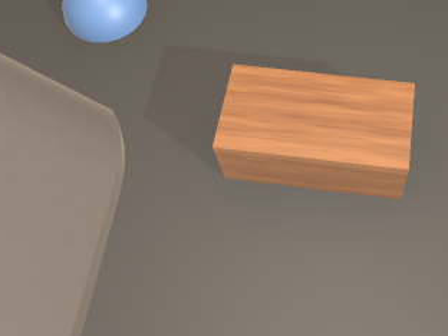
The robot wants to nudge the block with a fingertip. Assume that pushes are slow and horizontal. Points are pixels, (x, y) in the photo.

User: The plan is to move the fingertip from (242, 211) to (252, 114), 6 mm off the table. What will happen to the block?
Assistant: It slides, and turns clockwise by about 40° (seen from above).
